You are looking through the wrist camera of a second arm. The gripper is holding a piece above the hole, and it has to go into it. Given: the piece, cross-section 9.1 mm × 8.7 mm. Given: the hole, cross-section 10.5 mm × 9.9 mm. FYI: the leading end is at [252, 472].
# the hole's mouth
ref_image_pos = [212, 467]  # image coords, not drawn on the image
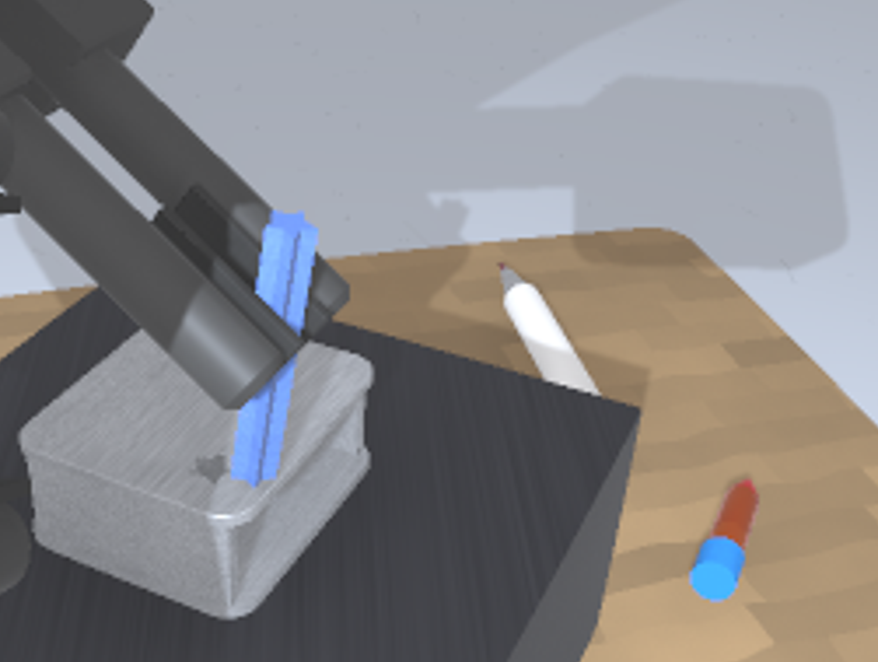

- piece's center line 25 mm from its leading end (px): [267, 376]
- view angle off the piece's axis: 46.1 degrees
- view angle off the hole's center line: 52.5 degrees
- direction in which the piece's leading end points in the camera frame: [-0.13, 0.74, 0.66]
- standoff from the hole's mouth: 2.0 mm
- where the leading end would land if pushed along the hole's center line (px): [252, 480]
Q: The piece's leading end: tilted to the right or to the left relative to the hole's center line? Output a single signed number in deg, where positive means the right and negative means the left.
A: -6.9
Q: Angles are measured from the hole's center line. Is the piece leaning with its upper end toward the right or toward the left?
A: Its upper end is leaning toward the right.
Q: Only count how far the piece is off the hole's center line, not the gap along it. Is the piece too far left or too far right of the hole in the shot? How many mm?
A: Right, 8.0 mm
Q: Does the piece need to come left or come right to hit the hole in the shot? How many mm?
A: Left, 8.0 mm
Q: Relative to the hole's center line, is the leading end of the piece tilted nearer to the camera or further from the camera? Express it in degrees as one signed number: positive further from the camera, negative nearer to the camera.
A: 6.7
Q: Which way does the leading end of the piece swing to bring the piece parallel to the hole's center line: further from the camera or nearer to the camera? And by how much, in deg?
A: 6.7 degrees nearer
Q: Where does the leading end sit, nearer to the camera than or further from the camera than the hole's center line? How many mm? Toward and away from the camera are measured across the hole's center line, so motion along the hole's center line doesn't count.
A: 4.7 mm nearer
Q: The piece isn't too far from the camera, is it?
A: No, it isn't.
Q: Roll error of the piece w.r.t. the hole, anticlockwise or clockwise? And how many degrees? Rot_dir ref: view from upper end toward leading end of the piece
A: Hard to tell from this view: somewhere between 16.0 degrees clockwise and 15.0 degrees anticlockwise. A closer look or another angle would help.
